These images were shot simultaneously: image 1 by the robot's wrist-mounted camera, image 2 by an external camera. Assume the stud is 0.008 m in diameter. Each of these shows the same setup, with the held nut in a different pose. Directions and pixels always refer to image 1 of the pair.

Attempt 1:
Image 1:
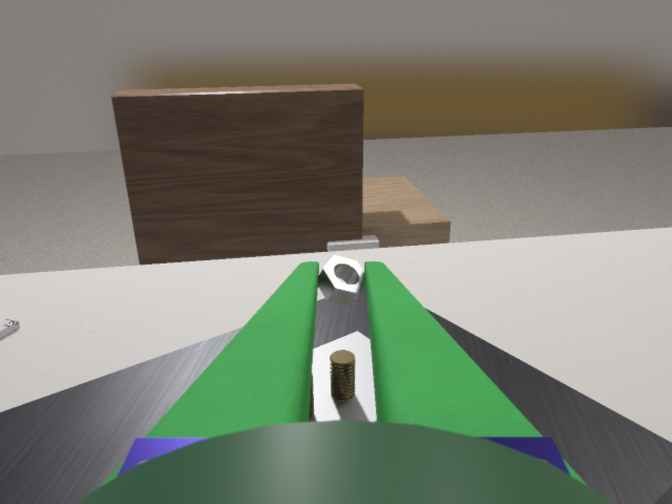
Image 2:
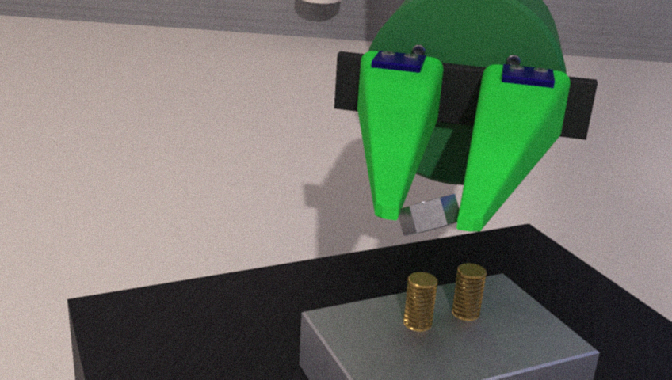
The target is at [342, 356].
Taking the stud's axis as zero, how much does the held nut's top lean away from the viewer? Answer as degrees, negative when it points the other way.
-22
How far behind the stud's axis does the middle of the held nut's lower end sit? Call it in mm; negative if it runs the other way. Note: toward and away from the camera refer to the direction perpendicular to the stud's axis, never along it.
8.2

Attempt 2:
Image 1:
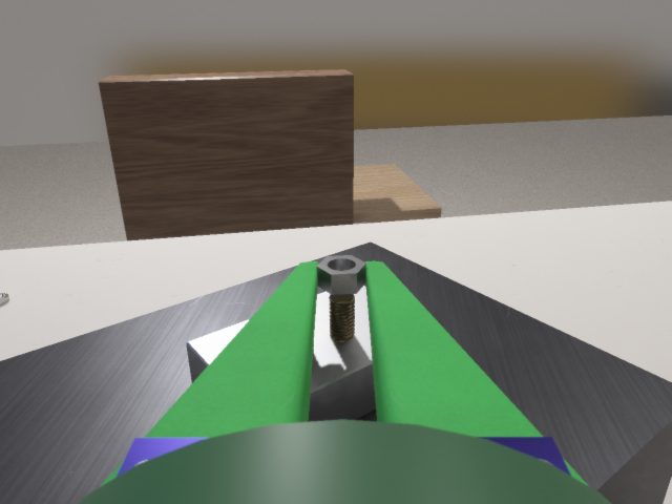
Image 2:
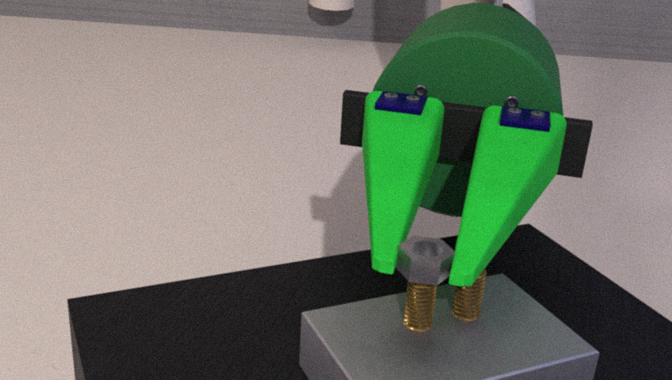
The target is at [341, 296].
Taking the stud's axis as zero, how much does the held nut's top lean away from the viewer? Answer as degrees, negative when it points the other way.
0
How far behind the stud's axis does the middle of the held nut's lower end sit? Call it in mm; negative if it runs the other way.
1.3

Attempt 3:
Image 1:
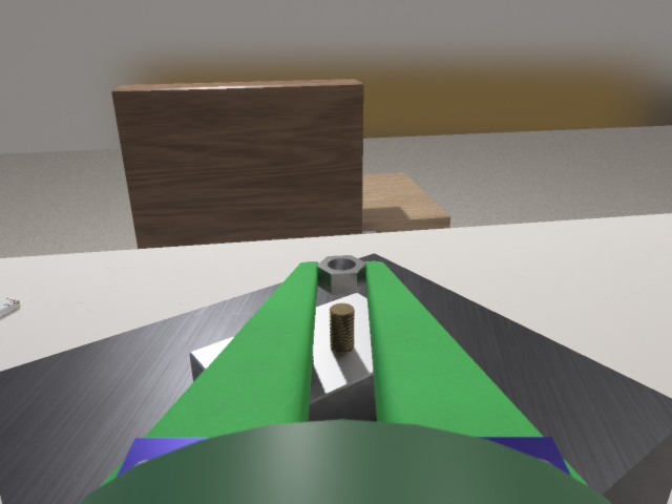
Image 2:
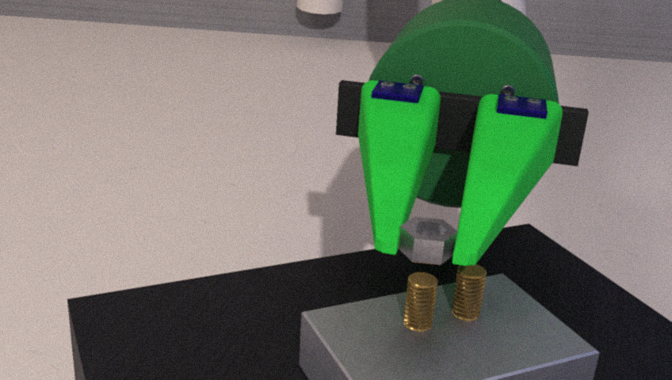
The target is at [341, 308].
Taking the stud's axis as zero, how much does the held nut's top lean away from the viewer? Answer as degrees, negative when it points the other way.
0
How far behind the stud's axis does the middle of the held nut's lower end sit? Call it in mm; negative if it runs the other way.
0.0
